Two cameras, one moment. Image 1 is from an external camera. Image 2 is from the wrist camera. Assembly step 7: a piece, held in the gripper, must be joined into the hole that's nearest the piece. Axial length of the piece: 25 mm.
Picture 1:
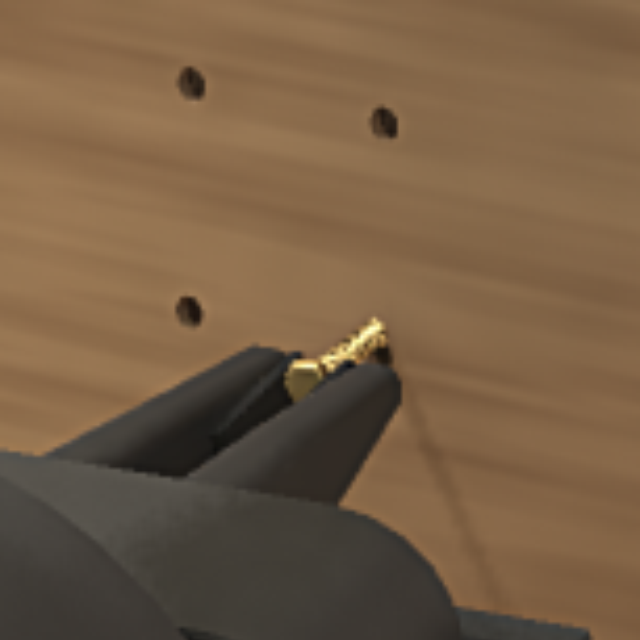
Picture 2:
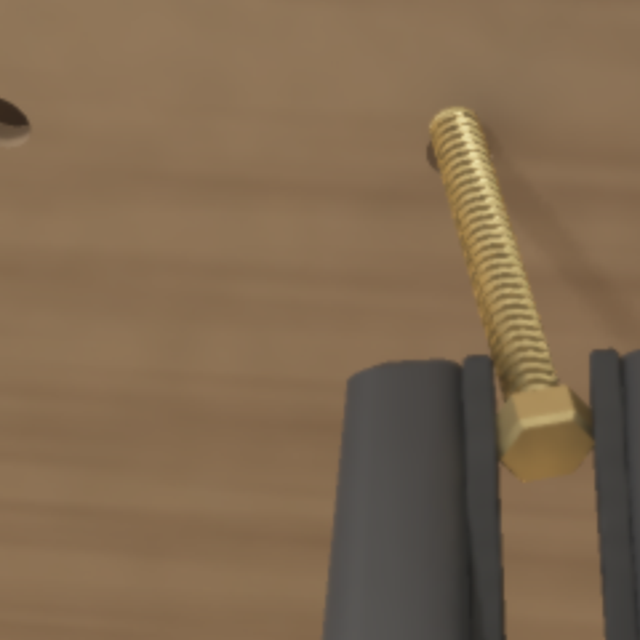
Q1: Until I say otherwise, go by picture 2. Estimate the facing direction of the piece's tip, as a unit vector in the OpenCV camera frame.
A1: [-0.26, -0.74, 0.63]
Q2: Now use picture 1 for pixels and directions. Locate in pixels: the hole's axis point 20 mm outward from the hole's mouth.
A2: (269, 390)
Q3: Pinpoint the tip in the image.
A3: (375, 332)
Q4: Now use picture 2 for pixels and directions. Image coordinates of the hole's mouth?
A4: (459, 156)
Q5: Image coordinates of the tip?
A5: (454, 125)
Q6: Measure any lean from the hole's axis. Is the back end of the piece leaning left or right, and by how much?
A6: Right, 18.4°
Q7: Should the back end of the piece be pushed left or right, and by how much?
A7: Left, 18.4°
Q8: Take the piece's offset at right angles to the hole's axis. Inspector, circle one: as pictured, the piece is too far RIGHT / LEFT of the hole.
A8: Left
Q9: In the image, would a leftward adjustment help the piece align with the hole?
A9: No
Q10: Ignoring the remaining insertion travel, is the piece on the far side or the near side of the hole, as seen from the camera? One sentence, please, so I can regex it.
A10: It is on the near side.
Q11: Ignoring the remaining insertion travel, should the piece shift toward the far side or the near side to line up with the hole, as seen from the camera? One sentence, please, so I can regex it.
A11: It should shift toward the far side.
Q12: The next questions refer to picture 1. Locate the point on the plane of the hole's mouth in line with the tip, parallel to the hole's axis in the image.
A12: (378, 332)
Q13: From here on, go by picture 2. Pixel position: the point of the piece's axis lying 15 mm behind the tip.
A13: (507, 308)
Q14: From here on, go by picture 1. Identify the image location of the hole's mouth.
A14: (378, 356)
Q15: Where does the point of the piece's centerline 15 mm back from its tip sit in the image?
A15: (333, 364)
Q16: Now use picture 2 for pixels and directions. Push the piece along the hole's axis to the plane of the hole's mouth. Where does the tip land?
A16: (455, 118)
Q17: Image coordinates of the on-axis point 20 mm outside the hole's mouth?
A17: (402, 413)
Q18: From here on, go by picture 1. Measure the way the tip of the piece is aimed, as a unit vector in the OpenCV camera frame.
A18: [0.21, -0.37, 0.91]
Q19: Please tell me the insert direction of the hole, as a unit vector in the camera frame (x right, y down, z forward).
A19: [0.51, -0.30, 0.80]
